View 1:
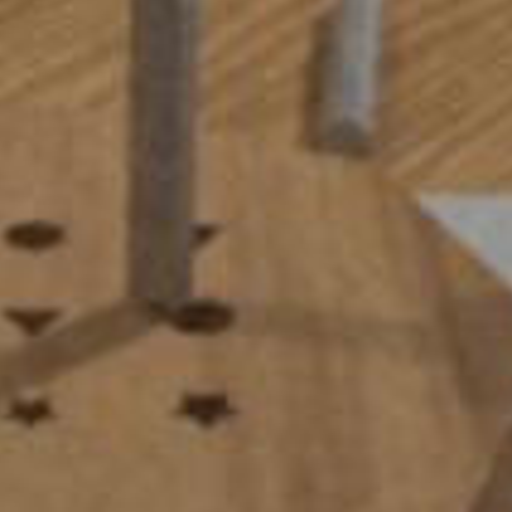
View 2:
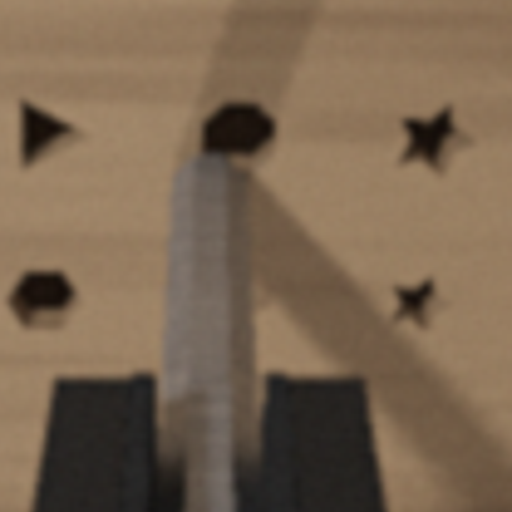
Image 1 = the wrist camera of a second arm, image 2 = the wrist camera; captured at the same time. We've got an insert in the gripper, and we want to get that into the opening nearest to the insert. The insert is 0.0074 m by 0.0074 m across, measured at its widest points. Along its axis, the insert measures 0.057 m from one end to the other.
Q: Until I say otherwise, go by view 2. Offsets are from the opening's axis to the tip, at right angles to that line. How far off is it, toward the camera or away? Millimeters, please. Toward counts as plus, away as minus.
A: -4.1 mm

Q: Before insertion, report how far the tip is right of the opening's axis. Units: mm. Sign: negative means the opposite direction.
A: -3.6

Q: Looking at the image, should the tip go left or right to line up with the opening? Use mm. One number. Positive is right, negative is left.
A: +3.6

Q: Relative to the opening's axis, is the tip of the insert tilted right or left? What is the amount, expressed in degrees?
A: right, 2.4 deg

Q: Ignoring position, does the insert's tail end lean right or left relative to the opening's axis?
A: left
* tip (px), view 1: (158, 290)
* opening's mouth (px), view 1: (199, 316)
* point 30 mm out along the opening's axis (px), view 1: (206, 78)
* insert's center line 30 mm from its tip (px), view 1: (163, 47)
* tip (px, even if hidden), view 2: (209, 187)
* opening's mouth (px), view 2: (240, 138)
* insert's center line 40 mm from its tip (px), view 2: (209, 436)
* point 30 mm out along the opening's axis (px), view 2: (263, 298)
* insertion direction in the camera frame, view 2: [-0.04, -0.31, 0.95]
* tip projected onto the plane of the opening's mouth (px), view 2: (208, 179)
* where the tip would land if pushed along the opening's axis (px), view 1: (158, 304)

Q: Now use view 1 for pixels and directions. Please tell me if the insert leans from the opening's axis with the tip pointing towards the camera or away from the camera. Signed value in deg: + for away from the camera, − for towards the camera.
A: -2.4

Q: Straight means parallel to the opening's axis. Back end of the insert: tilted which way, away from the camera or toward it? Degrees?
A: Away from the camera, 2.4°
